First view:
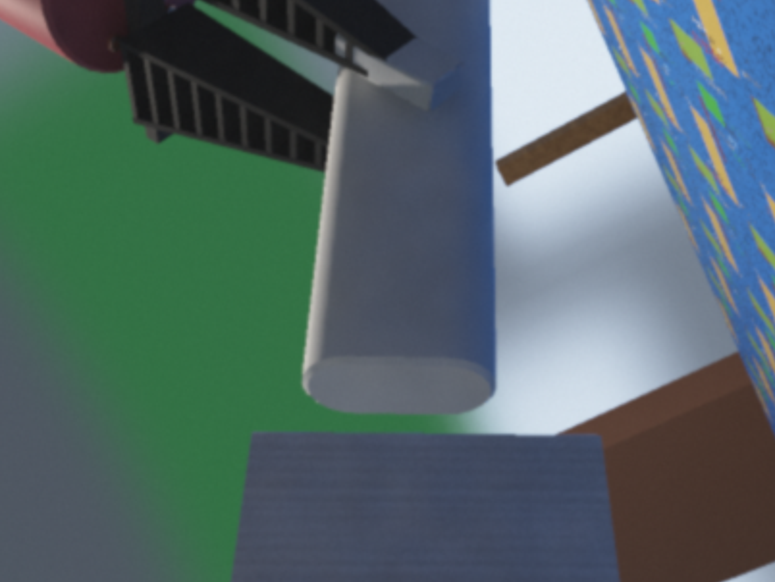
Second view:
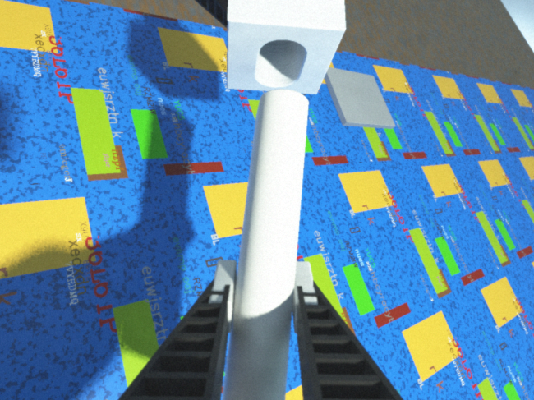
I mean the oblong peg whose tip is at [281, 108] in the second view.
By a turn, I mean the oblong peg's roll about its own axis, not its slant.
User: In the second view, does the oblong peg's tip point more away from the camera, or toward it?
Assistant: away

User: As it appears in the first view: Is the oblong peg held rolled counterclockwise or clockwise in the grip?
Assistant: counterclockwise
